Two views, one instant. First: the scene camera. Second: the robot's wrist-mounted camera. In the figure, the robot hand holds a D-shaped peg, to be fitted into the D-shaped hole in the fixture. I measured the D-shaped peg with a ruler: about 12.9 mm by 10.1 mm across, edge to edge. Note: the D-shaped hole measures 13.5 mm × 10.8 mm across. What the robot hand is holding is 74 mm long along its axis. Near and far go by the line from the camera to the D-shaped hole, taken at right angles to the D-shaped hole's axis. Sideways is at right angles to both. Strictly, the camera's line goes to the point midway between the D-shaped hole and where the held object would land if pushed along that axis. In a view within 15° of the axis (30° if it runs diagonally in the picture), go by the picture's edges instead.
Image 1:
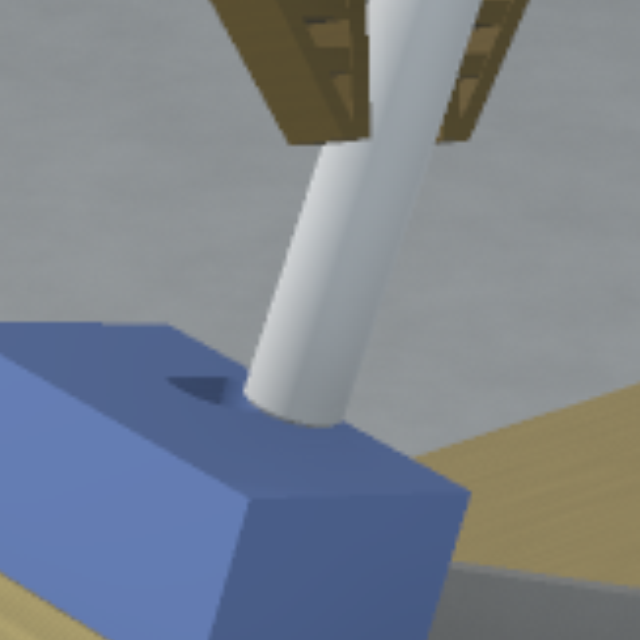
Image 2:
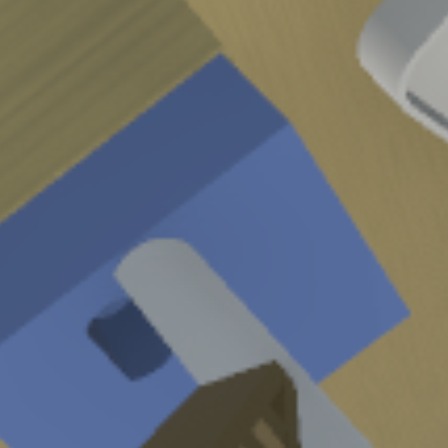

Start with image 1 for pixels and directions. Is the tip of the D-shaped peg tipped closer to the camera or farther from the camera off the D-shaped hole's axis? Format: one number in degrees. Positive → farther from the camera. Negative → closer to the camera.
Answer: 4
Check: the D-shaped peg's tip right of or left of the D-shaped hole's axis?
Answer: right
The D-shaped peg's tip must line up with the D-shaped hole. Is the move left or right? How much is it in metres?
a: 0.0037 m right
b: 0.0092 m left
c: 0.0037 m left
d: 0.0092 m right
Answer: b
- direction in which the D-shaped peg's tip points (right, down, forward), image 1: [-0.28, 0.90, 0.34]
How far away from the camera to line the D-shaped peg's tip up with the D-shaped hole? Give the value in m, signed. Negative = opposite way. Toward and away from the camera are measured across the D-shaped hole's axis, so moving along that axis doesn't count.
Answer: 0.0006
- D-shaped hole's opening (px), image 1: (218, 389)
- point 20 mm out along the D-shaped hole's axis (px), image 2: (182, 425)
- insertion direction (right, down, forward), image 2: [-0.35, -0.57, 0.74]
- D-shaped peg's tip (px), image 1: (291, 407)
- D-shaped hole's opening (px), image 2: (131, 339)
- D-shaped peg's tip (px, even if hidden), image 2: (155, 280)
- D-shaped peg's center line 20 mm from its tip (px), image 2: (221, 360)
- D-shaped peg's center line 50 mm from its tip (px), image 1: (415, 29)
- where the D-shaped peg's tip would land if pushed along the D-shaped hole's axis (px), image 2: (153, 278)
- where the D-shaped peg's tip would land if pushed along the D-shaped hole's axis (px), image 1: (290, 411)
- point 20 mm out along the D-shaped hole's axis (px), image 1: (262, 236)
